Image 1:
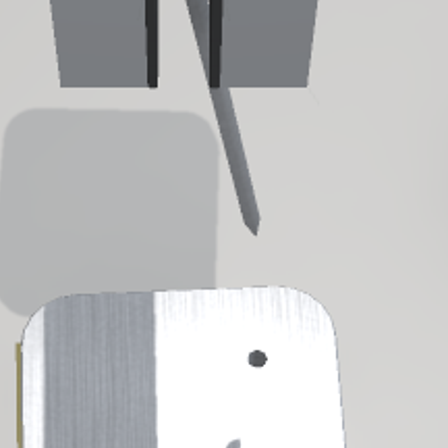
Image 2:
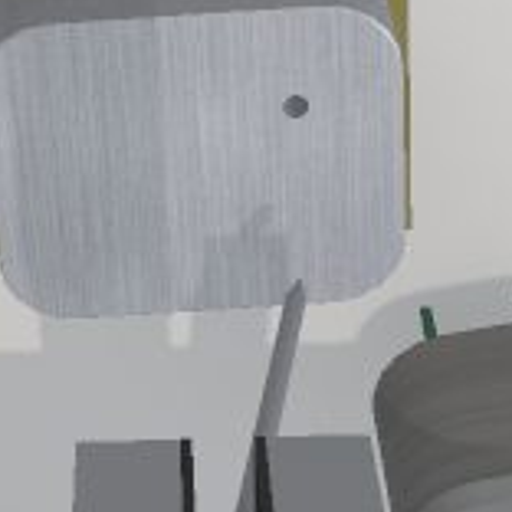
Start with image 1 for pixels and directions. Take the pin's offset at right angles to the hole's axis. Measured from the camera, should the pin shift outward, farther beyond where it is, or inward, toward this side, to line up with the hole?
Outward
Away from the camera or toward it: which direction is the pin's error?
Toward the camera.
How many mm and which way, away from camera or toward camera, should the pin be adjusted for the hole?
1 mm away from the camera.
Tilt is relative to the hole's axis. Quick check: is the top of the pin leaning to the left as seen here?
Yes.
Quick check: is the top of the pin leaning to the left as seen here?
Yes.
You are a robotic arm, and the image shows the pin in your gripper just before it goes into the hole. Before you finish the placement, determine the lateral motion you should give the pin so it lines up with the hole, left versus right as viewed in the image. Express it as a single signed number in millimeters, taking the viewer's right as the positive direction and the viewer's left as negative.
+2 mm
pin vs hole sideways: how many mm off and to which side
2 mm, left
